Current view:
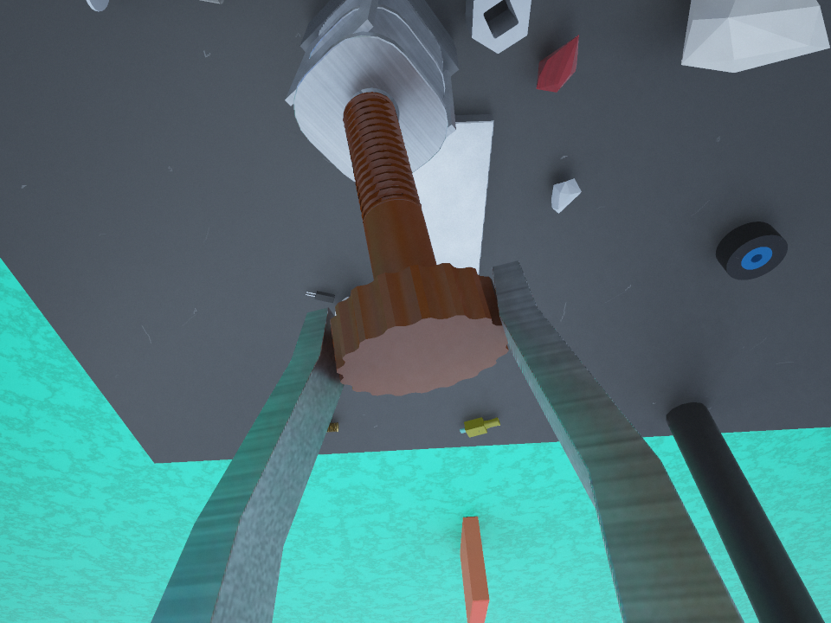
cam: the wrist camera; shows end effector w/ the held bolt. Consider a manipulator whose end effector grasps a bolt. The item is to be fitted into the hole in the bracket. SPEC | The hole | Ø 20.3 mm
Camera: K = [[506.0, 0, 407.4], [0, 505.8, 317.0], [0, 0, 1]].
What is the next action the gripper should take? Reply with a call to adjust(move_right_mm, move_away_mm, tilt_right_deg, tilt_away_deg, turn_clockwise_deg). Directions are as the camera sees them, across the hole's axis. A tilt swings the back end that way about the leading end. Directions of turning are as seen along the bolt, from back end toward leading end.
adjust(1.5, 3.4, -14, -12, 0)

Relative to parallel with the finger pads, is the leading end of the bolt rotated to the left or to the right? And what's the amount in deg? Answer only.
6 degrees left

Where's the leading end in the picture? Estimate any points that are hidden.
[369, 114]

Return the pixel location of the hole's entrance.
[373, 114]

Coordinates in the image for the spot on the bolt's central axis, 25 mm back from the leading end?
[380, 162]

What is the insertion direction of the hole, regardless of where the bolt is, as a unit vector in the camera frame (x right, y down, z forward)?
[0.02, -0.73, 0.69]

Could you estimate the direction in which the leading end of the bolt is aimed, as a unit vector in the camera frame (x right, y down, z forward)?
[-0.19, -0.86, 0.48]

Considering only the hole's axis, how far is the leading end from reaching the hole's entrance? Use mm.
7.2 mm

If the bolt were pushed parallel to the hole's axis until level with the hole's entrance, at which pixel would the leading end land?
[370, 105]

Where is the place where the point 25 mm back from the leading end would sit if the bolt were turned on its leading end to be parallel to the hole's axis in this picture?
[363, 147]

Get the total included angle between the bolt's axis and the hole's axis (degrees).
18
